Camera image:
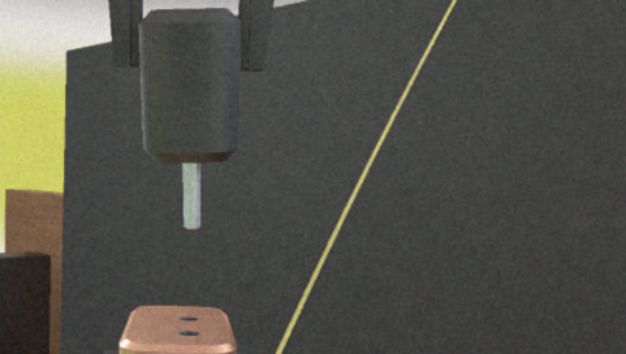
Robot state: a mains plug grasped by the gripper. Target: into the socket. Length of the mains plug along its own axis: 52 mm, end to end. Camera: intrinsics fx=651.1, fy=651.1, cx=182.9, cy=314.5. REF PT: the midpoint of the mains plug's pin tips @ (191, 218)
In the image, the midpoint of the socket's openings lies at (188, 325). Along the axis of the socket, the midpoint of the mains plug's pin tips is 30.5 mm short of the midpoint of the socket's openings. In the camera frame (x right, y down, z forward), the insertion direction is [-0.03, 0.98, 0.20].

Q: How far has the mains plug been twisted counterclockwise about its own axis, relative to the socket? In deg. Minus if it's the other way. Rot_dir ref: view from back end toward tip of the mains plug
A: 0.0
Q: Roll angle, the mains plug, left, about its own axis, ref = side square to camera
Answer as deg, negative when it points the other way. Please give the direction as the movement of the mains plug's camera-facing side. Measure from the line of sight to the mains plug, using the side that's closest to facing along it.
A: -0.5
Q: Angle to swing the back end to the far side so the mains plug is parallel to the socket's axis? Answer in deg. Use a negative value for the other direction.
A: 11.5
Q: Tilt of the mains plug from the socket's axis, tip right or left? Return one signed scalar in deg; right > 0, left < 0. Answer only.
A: 2.6
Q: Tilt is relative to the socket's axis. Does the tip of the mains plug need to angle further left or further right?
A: Further left
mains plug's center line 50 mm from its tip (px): (189, 20)
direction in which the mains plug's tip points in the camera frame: [0.02, 0.92, 0.39]
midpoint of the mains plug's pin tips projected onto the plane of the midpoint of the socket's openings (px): (188, 325)
